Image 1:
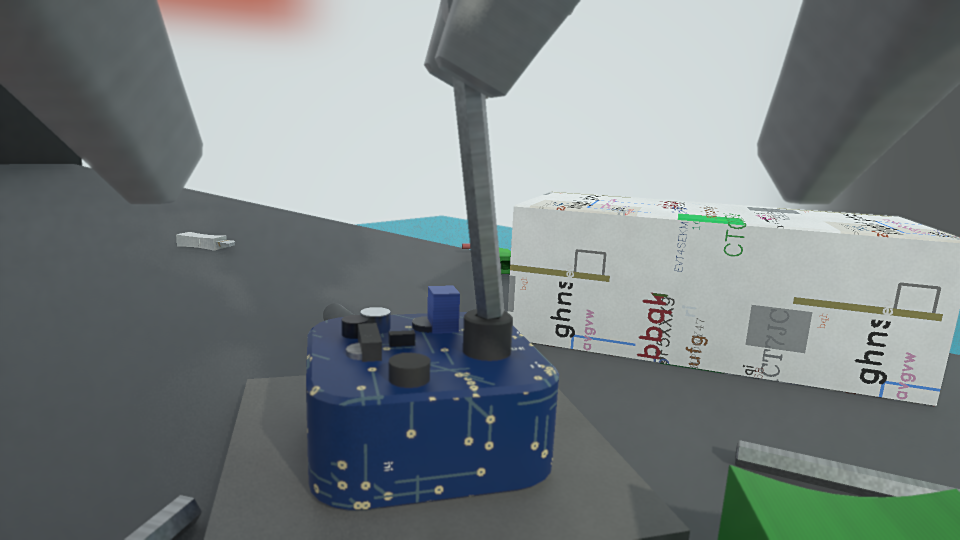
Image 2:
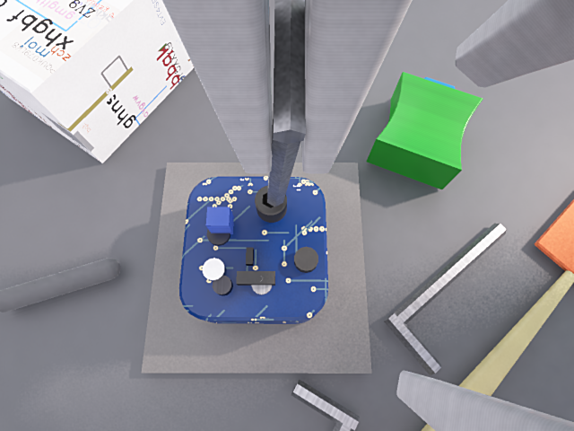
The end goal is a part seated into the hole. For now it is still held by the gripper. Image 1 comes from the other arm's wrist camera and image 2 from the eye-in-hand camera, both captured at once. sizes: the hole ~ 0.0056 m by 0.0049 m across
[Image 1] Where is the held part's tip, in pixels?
(491, 314)

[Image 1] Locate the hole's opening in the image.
(488, 315)

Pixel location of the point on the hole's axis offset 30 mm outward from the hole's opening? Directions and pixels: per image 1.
(496, 156)

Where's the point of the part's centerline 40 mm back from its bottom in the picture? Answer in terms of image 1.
(469, 96)

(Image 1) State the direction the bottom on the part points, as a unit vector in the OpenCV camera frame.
[0.10, 0.94, 0.33]

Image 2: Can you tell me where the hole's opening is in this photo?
(270, 199)

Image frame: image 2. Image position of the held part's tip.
(275, 198)

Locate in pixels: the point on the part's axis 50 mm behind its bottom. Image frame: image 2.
(287, 130)

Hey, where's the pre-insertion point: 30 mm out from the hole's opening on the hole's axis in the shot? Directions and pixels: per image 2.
(265, 148)

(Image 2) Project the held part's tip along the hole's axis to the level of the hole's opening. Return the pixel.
(275, 199)

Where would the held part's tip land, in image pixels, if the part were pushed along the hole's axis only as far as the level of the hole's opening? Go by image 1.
(491, 317)

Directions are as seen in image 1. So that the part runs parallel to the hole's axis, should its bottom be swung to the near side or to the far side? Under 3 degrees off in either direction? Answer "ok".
near side

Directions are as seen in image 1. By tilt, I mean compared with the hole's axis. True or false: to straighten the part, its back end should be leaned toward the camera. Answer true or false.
false

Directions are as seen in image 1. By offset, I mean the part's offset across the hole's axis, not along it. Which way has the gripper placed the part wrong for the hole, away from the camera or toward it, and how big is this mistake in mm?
Toward the camera, 1.2 mm.

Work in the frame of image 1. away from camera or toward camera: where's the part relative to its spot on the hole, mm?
toward camera, 1.2 mm
